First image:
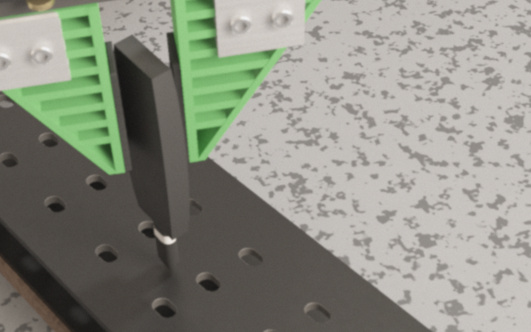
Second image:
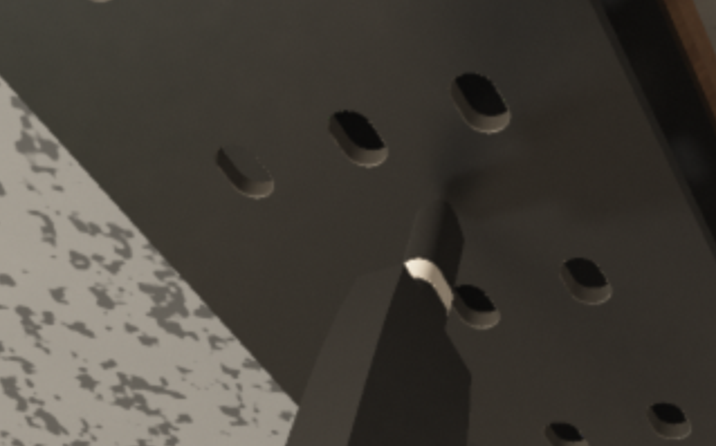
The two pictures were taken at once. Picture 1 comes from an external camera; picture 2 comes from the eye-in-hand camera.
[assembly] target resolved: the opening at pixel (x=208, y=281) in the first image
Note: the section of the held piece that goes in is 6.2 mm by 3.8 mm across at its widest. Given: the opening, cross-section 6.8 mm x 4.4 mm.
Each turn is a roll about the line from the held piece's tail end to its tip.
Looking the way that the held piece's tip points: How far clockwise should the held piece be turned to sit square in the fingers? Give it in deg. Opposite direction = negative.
28
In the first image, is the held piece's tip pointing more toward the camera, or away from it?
away
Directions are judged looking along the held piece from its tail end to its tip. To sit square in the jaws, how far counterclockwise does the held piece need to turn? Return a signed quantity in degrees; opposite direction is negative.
-28
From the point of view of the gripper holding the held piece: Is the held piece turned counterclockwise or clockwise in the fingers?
counterclockwise
